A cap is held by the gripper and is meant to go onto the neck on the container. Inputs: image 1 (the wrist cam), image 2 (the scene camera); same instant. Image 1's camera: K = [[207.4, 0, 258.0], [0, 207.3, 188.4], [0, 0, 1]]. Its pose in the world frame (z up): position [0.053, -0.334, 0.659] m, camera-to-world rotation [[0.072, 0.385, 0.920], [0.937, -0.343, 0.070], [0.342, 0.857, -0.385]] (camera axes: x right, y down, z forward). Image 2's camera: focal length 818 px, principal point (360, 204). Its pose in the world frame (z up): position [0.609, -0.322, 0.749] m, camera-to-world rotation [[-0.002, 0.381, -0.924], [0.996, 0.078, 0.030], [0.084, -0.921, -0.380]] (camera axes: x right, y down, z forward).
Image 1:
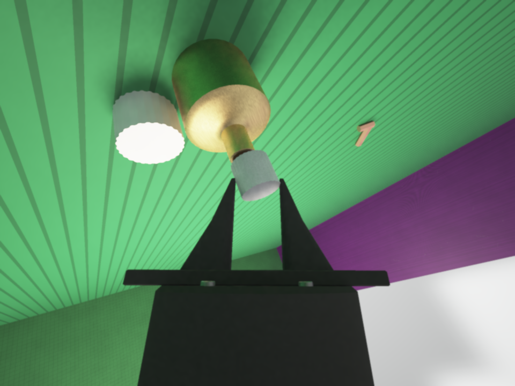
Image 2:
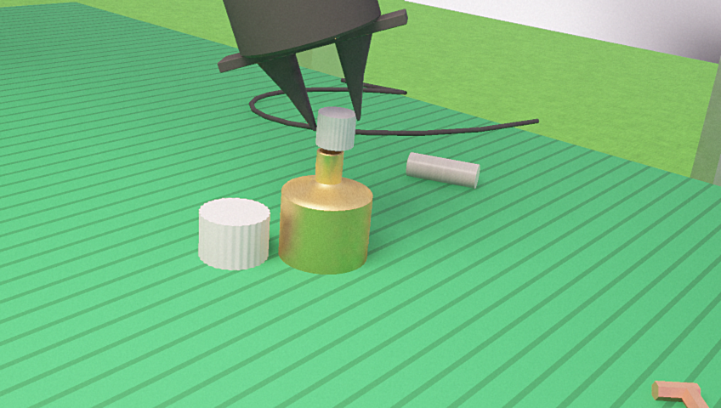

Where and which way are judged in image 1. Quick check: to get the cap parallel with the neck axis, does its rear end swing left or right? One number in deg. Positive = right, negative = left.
-0.6
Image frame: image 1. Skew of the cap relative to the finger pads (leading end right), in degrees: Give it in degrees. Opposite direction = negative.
-21.0
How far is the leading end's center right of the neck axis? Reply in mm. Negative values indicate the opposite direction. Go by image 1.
2.2
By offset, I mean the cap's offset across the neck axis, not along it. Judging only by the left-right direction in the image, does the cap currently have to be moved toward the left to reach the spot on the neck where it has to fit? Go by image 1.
Yes
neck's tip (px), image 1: (243, 157)
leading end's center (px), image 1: (249, 162)
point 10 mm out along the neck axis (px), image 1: (248, 171)
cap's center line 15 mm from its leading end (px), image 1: (258, 184)
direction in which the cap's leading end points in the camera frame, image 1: [-0.35, -0.86, 0.36]
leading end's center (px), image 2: (334, 144)
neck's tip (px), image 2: (330, 150)
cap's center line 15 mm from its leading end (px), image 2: (336, 119)
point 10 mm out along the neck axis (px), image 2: (331, 134)
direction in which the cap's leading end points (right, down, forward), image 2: [-0.10, 0.91, 0.40]
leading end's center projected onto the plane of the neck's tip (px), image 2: (334, 151)
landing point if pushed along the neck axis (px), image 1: (246, 156)
